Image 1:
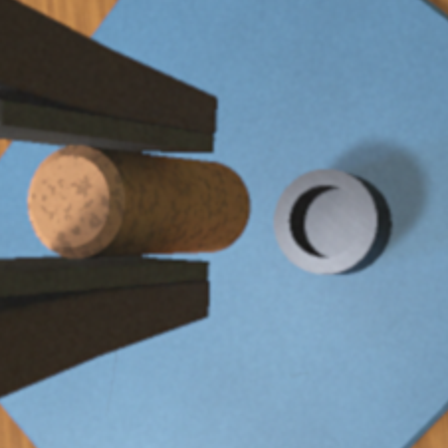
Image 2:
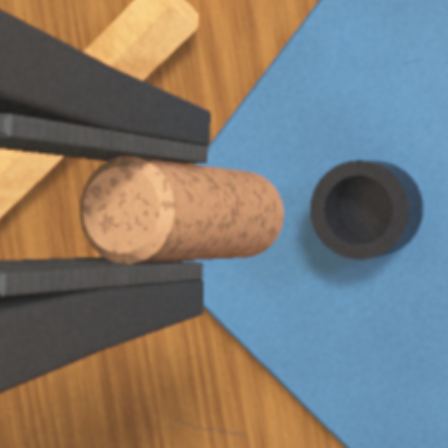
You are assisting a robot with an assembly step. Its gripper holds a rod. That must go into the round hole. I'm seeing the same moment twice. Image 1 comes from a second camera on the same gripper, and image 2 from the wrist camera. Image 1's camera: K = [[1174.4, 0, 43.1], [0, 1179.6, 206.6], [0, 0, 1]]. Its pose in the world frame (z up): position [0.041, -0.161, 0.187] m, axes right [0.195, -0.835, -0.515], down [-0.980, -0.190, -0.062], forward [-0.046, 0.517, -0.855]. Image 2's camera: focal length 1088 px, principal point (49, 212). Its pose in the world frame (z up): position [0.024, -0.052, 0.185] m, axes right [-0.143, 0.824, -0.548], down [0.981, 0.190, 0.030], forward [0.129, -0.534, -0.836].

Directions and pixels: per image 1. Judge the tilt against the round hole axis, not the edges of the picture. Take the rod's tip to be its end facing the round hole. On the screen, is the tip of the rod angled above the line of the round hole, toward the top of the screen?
Yes
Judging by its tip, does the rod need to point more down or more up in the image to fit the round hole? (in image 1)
down
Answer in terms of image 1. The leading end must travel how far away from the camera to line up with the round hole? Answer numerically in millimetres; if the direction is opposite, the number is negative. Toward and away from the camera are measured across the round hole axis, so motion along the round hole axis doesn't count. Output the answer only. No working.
0.5
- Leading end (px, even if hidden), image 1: (211, 207)
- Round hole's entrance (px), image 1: (323, 221)
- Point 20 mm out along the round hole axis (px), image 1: (279, 213)
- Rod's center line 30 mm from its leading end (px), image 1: (86, 202)
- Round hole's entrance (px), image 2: (358, 209)
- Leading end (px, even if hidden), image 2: (245, 214)
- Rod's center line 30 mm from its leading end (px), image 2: (135, 210)
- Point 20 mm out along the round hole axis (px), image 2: (315, 213)
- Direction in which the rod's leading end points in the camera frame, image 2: [0.53, 0.02, 0.85]
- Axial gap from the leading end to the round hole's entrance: 44.8 mm
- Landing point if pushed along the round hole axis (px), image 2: (355, 206)
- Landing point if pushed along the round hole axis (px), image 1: (326, 225)
